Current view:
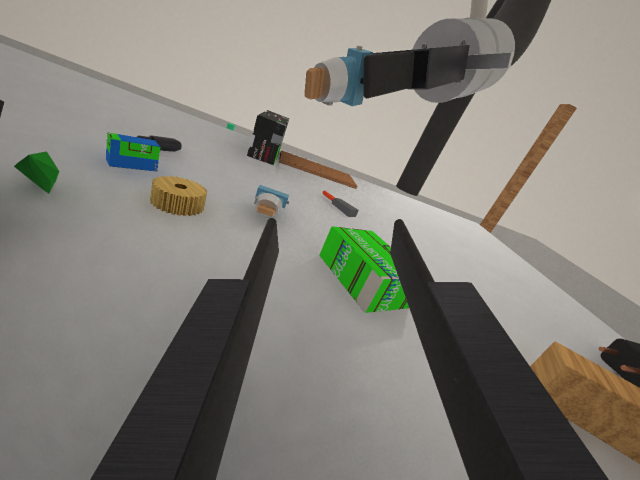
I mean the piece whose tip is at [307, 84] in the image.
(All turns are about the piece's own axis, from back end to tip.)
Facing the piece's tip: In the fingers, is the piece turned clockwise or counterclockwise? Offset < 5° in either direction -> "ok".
clockwise
